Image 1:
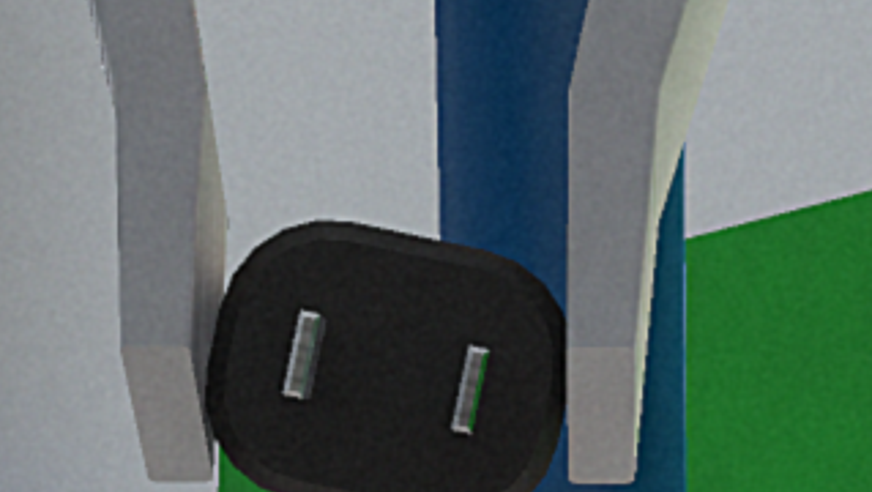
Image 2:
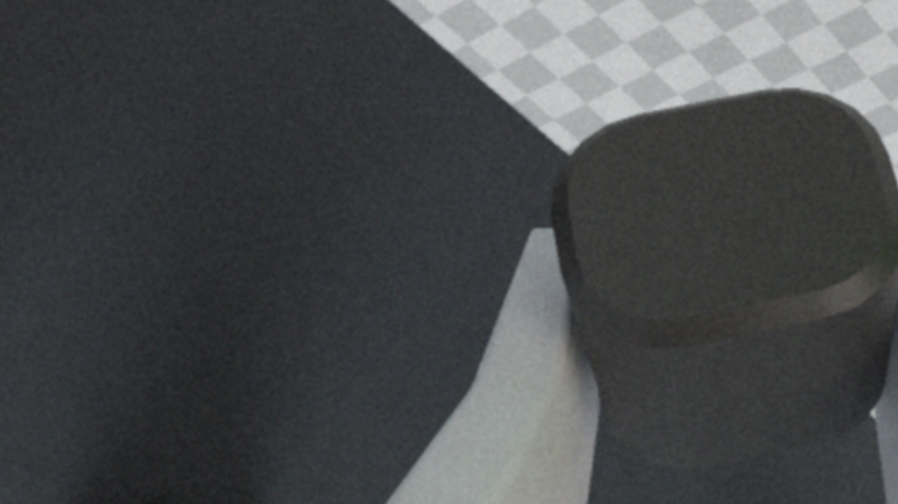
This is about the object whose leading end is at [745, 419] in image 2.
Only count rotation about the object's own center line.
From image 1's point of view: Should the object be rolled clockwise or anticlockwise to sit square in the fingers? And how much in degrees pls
12° anticlockwise

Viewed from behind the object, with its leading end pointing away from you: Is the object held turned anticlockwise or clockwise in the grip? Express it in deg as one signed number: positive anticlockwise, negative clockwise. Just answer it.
12

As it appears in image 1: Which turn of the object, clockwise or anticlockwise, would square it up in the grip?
anticlockwise

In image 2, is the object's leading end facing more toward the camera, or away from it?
away
